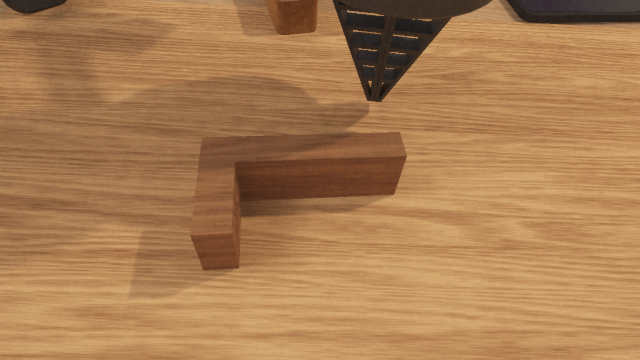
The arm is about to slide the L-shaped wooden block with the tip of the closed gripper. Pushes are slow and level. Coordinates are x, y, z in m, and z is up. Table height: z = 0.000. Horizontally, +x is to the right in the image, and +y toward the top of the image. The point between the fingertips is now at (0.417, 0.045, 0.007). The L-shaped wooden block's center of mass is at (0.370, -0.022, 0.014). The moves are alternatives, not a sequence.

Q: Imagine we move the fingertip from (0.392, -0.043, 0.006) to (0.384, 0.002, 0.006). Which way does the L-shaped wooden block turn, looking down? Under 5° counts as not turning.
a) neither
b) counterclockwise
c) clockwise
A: b

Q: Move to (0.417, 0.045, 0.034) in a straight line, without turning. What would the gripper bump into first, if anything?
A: Nothing

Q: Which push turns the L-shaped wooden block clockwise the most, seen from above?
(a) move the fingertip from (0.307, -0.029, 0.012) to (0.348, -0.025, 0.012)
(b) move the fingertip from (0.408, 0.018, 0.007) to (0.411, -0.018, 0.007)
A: (b)

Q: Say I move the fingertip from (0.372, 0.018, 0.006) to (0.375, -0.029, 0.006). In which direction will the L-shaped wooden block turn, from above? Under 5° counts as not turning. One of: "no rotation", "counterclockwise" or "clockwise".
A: clockwise

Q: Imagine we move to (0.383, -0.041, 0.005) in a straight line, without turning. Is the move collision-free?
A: No.

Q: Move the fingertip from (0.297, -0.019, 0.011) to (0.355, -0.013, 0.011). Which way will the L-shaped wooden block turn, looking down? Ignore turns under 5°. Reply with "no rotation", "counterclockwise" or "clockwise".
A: clockwise

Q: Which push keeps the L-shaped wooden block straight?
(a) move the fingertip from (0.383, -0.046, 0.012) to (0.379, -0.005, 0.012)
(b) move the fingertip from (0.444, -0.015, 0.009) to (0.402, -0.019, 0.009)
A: (b)

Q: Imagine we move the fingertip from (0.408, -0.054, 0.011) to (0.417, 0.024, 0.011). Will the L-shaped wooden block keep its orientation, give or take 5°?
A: No

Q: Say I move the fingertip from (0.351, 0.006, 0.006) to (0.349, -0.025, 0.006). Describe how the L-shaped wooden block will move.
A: It slides, and turns counterclockwise by about 20° (seen from above).

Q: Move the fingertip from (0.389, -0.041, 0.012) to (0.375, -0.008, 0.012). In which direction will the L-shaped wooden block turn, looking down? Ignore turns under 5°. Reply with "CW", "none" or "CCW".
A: CCW

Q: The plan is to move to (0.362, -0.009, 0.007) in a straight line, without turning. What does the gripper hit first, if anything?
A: The L-shaped wooden block

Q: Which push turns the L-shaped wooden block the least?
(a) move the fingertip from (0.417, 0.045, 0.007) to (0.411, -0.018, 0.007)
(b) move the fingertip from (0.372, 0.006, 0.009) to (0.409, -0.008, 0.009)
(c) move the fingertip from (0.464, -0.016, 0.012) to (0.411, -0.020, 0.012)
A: (c)
